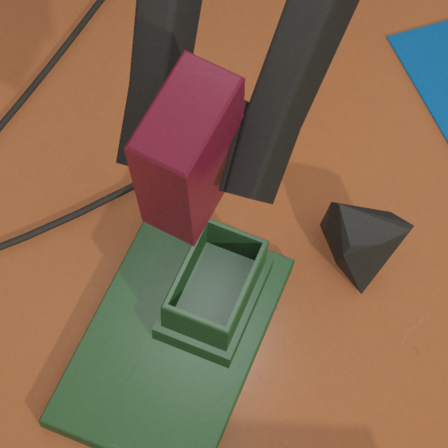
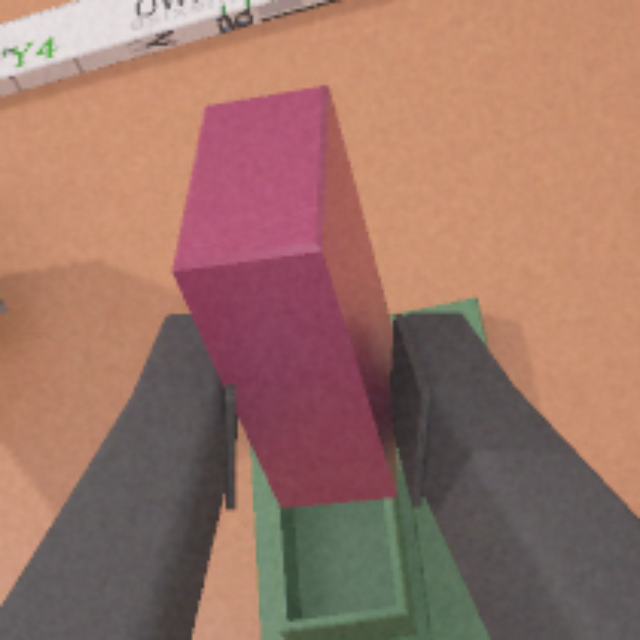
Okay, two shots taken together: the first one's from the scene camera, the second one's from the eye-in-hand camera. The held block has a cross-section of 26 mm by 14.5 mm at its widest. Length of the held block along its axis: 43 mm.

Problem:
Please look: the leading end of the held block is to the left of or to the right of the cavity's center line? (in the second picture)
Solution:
Right
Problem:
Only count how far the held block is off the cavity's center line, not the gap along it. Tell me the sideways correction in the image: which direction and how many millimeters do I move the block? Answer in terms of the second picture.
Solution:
Left, 7.7 mm
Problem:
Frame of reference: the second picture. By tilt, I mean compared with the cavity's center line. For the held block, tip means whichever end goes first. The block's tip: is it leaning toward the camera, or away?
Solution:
toward
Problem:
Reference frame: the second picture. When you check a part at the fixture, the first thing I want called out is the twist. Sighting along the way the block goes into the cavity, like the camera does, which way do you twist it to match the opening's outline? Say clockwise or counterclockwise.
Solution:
counterclockwise
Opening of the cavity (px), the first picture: (216, 272)
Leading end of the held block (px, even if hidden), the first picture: (193, 191)
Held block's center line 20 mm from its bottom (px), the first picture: (189, 158)
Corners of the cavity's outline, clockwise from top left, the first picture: (207, 222), (262, 242), (225, 326), (168, 304)
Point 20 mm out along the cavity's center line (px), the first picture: (219, 239)
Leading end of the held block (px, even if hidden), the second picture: (342, 421)
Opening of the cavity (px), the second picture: (333, 531)
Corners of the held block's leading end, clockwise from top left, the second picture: (297, 354), (391, 343), (392, 496), (286, 505)
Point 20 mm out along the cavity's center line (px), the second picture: (309, 484)
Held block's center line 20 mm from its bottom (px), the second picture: (307, 320)
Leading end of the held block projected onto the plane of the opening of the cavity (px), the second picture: (383, 525)
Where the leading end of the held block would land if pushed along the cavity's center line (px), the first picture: (190, 261)
